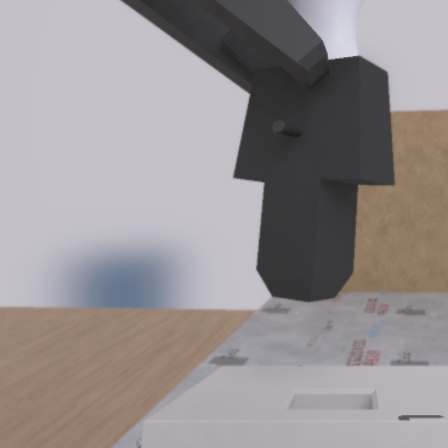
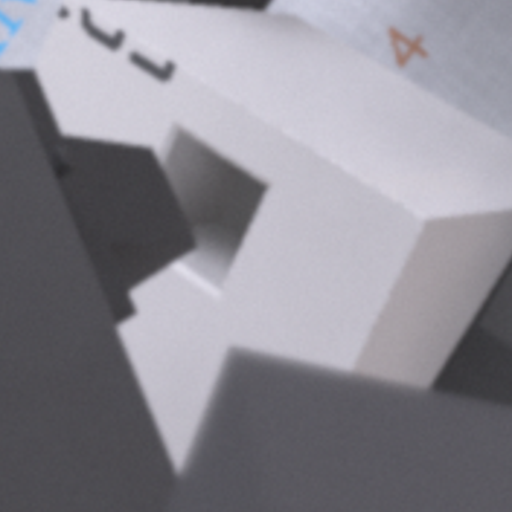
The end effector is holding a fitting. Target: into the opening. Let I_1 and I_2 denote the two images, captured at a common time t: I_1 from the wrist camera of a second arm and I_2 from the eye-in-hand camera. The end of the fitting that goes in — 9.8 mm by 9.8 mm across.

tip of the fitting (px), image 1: [303, 297]
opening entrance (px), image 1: [331, 398]
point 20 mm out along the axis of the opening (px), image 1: [333, 245]
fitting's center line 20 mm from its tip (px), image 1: [314, 155]
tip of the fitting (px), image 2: [155, 227]
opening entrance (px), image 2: [196, 209]
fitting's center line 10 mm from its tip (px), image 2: [86, 221]
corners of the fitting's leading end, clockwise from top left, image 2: [115, 213], [168, 177], [196, 241], [142, 276]
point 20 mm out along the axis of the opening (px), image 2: [67, 220]
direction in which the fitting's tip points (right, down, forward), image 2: [0.54, 0.12, 0.83]
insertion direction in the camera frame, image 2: [0.53, 0.02, 0.85]
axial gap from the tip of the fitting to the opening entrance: 12.9 mm
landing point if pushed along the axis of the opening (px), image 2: [233, 219]
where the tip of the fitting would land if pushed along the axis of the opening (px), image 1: [301, 400]
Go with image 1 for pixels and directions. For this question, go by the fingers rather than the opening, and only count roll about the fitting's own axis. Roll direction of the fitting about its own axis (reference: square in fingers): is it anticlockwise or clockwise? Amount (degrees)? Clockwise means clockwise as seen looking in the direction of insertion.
30.0° clockwise
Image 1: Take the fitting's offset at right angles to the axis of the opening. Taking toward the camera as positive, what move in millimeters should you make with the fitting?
-0.9 mm
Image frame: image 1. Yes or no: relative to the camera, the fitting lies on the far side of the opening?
No
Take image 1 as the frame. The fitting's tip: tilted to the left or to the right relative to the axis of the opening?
left
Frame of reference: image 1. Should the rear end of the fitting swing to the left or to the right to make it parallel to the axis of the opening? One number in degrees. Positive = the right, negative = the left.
-2.8
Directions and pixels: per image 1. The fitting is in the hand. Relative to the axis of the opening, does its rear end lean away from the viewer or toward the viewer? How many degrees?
5.0° toward
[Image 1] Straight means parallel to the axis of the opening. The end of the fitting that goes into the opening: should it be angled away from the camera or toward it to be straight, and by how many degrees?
Toward the camera, 5.0°
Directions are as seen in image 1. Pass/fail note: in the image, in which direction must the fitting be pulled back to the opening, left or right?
Right
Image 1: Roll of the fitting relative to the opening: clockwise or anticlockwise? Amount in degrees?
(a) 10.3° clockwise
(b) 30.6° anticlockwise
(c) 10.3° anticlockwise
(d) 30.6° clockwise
d
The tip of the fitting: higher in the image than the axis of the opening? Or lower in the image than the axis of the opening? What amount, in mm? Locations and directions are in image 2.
1.3 mm lower
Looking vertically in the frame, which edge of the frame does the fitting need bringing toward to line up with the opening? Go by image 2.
The top edge
